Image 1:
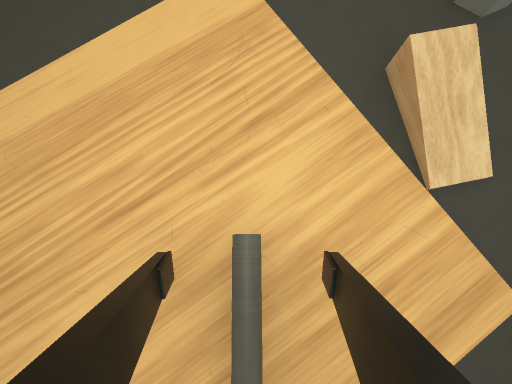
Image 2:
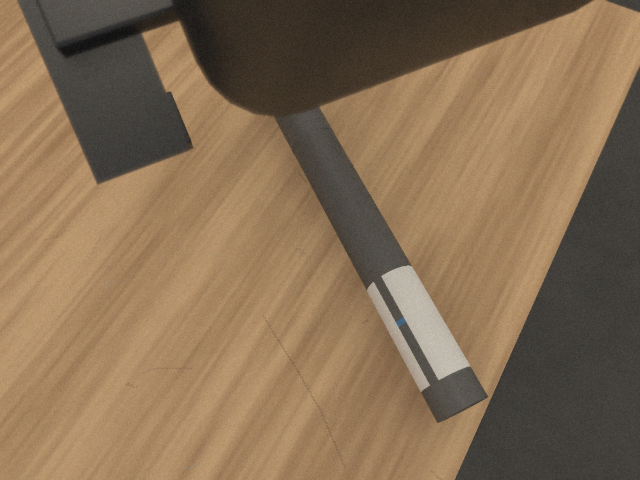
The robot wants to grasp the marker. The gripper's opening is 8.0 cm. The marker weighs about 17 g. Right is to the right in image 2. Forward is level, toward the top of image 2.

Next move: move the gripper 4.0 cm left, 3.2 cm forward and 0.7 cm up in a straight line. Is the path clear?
Yes.
